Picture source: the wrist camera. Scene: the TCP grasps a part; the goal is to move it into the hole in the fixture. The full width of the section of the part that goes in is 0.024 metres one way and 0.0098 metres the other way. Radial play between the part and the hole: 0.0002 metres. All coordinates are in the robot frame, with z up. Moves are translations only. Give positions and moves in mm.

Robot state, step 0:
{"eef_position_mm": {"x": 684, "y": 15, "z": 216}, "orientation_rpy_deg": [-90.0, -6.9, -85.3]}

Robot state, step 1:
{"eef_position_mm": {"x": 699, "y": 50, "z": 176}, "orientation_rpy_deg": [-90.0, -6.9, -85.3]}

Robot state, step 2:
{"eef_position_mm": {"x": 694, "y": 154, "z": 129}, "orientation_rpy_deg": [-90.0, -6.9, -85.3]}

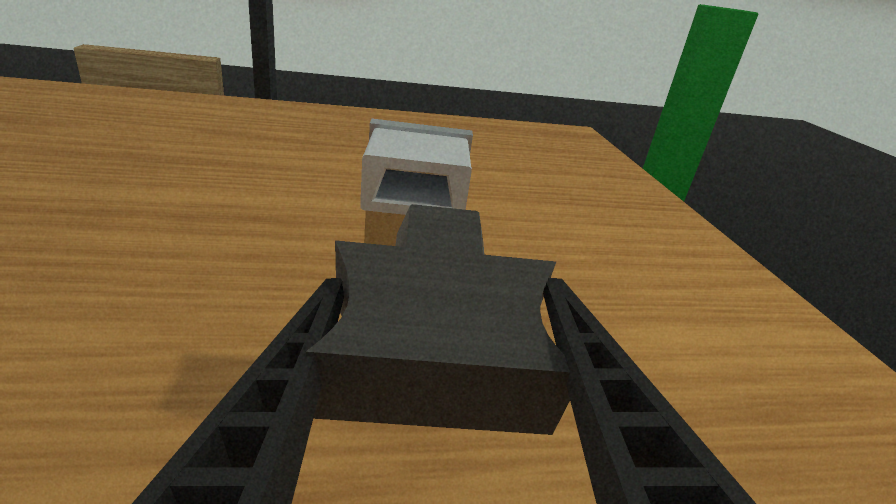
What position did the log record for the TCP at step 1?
{"x": 699, "y": 50, "z": 176}
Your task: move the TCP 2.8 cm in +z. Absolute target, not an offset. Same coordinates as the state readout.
{"x": 694, "y": 154, "z": 157}
